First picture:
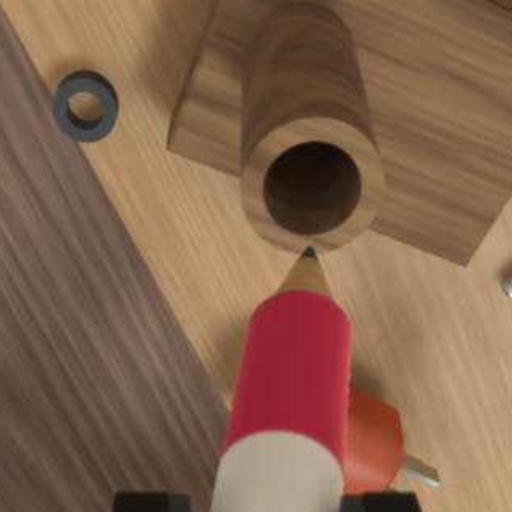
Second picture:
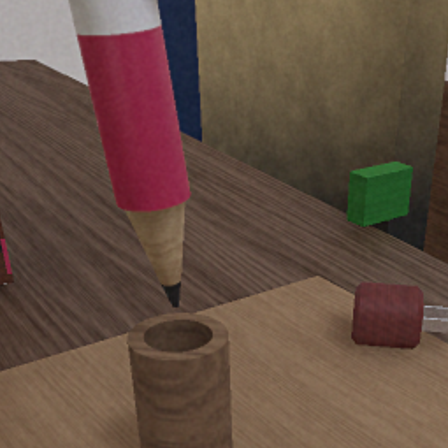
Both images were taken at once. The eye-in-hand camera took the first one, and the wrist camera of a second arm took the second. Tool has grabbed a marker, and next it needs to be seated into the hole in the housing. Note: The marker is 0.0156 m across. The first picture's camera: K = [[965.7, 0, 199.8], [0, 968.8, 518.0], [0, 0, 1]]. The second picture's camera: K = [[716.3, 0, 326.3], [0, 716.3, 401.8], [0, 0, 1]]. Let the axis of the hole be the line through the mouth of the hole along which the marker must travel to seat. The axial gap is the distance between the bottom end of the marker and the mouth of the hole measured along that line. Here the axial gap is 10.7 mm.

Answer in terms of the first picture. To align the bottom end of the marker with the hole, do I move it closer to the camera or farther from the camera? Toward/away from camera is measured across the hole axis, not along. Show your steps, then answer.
The first picture: leading end at (310, 250), hole at (311, 189)
The second picture: leading end at (175, 306), hole at (178, 335)
Let g be the gap along the axis, d the offset away from the first picture's camera, and s the offset to the right in the first picture
s ≈ -1.3 mm
In the first picture it looks 9.5 mm out along the axis: 0.43 g + 0.9 d + 0.01 s = 9.5
In the second picture it looks 6.8 mm out along the axis: 0.88 g - 0.46 d + 0.1 s = 6.8
Solving: g = 10.7 mm, d = 5.4 mm
So: Closer
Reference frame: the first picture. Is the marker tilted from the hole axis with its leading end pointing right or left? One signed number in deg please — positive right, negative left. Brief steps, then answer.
Leading end at (310, 250)
50 mm back along its center line: (285, 440)
If it were straight, that would be at (327, 442)
The difference has a component of 41.9 px left
At about 7.72 px/mm, that's 41.9 / 7.72 = 5.4 mm
Its back end leans asin(5.4 / 50) = 6° that way, so its leading end points right
So: 6
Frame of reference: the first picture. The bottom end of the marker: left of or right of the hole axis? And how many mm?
Left, 1.3 mm
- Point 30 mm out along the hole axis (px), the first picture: (321, 281)
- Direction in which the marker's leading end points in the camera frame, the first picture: [0.15, -0.69, 0.71]
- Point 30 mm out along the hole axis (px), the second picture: (169, 216)
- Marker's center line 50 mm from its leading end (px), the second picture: (128, 74)
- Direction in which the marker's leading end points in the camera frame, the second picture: [0.06, 0.81, 0.58]
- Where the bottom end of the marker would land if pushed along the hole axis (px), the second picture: (179, 346)
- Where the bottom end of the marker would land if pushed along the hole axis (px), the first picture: (307, 220)
